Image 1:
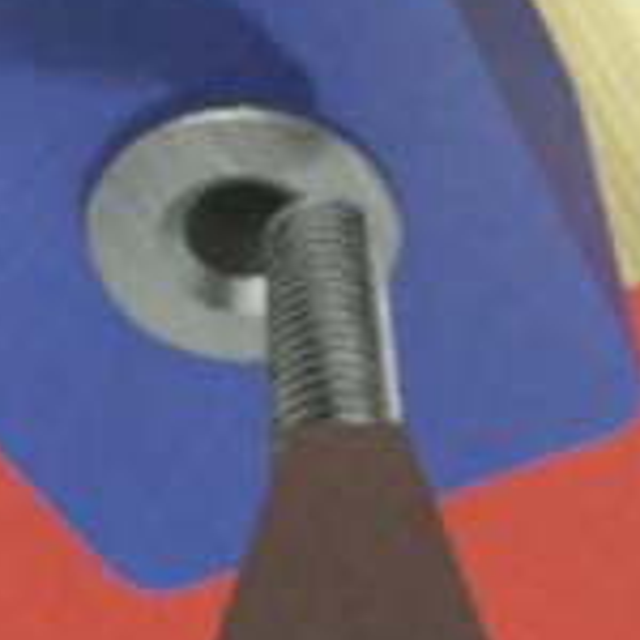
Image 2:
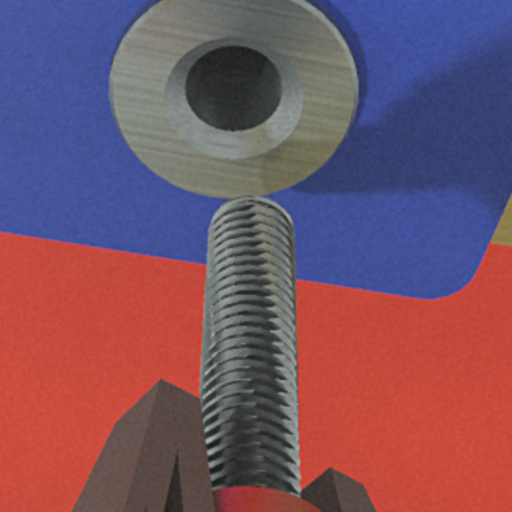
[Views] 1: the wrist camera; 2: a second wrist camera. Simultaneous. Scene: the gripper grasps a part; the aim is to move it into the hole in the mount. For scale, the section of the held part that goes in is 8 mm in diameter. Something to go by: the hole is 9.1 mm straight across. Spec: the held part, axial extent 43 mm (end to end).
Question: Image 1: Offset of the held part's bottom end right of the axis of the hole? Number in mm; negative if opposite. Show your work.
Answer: Leading end at (322, 240), hole at (244, 246)
Gap along the axis ≈ 8.0 mm
Pushed straight in, it lands at (321, 170)
Its miss has a component of 76.4 px right
Scale that way ≈ 13.97 px/mm
Offset = 76.4 / 13.97 = 5.5 mm
So: 5.5
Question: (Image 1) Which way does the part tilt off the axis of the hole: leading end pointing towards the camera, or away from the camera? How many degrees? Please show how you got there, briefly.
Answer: If it were straight, the part would be seen about 37° from end-on
It's seen about 38° from end-on
Its back end leans 38 - 37 = 1° away from the camera, so its leading end points towards the camera
So: 1 deg towards
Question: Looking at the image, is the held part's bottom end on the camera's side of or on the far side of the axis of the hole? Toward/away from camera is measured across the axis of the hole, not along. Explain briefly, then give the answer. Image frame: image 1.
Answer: Image 1: leading end at (322, 240), hole at (244, 246)
Image 2: leading end at (251, 227), hole at (233, 100)
Let g be the gap along the axis, d the offset away from image 1's camera, and s the offset to the right in image 1
s ≈ 5.5 mm
In image 1 it looks -0.6 mm out along the axis: 0.61 g + 0.79 d - 0.03 s = -0.6
In image 2 it looks 11.5 mm out along the axis: 0.52 g - 0.55 d + 0.65 s = 11.5
Solving: g = 8.1 mm, d = -6.8 mm
So: Camera's side
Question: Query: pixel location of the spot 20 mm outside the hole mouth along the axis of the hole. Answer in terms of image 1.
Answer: (237, 438)
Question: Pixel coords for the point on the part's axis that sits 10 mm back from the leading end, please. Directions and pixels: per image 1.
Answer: (328, 339)
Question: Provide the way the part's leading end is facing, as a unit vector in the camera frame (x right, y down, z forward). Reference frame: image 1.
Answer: [-0.05, -0.69, 0.73]
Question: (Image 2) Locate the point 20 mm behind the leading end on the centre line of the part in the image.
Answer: (249, 384)
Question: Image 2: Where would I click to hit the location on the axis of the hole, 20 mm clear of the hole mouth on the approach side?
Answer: (233, 234)
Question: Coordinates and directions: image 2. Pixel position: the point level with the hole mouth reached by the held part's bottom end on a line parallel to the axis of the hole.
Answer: (250, 177)
